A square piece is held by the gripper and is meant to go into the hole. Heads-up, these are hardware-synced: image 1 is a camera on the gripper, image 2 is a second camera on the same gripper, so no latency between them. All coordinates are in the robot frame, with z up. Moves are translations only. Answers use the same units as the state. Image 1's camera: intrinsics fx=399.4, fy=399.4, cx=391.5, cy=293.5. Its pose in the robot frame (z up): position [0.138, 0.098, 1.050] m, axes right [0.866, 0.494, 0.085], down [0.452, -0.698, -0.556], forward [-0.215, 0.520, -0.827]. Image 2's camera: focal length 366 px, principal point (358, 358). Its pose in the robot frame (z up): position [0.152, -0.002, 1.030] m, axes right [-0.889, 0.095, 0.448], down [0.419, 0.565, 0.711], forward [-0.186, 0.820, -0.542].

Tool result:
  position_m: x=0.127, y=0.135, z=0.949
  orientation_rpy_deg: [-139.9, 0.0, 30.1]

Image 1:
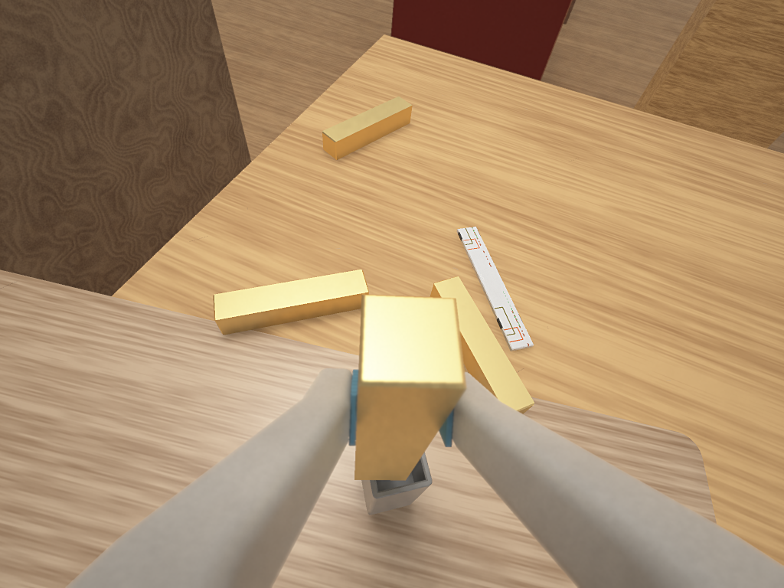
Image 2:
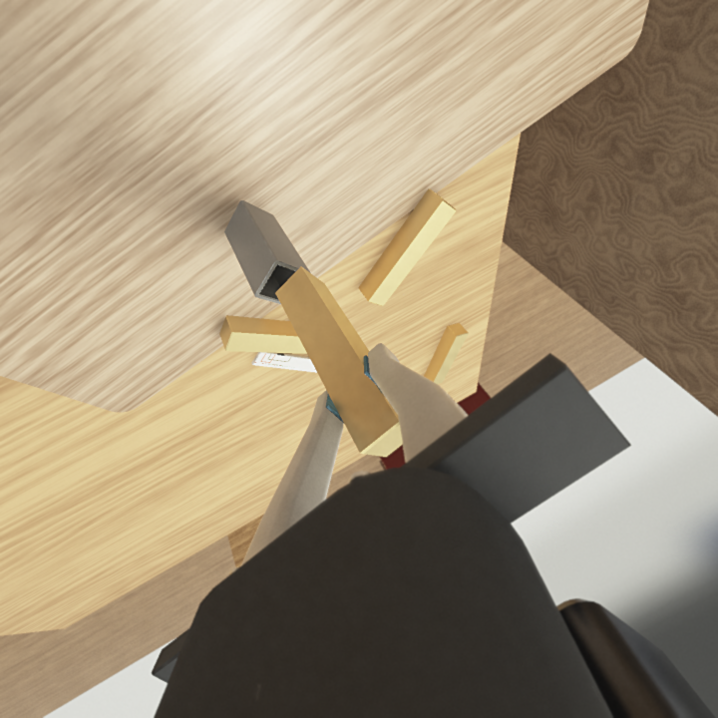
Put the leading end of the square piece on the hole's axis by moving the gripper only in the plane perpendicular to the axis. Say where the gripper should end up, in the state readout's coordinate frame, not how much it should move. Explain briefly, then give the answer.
Now at x=0.127, y=0.135, z=0.949
Move by x=0.007, y=0.004, z=0.000
x: 0.127 + 0.007 = 0.134
y: 0.135 + 0.004 = 0.139
z: 0.949 + 0.000 = 0.949
Answer: x=0.134, y=0.139, z=0.949
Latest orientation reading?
[-139.9, 0.0, 30.1]
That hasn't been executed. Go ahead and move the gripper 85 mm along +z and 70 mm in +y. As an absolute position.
x=0.127, y=0.205, z=1.034
